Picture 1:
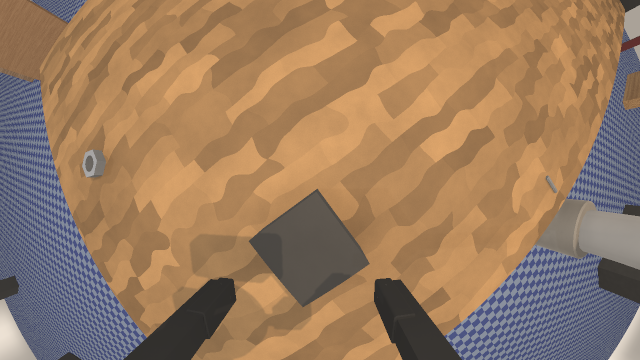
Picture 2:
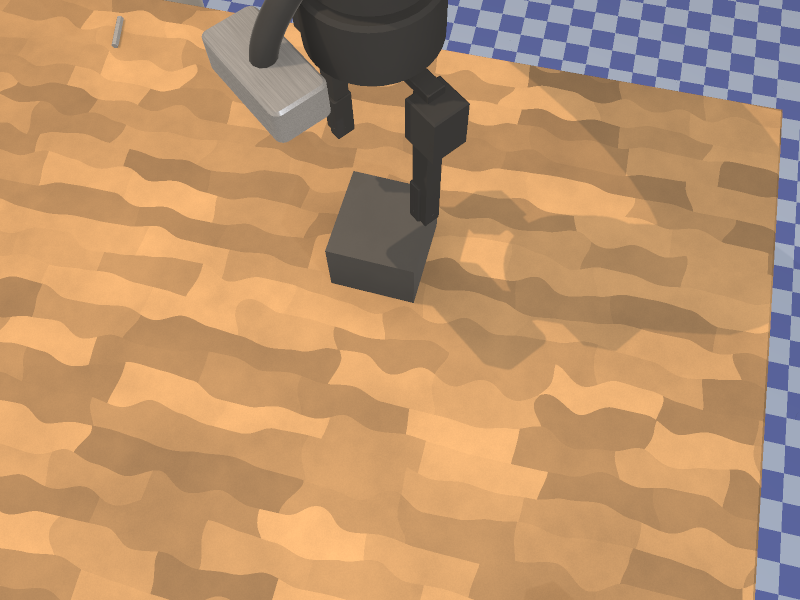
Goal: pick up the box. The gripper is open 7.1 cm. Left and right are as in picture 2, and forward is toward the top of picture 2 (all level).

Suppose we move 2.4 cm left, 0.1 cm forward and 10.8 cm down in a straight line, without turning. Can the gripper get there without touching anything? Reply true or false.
false
